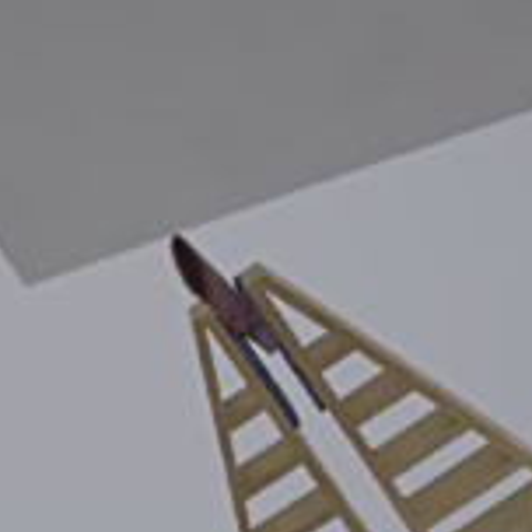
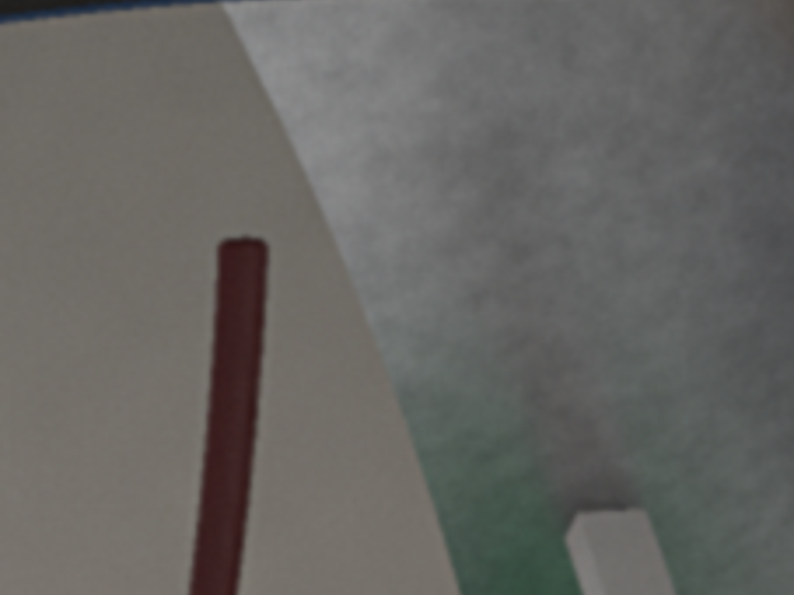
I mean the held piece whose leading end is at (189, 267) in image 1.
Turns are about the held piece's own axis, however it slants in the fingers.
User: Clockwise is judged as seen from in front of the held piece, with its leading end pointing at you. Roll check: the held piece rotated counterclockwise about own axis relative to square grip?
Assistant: No
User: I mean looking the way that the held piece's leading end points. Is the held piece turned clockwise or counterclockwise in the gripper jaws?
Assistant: Counterclockwise
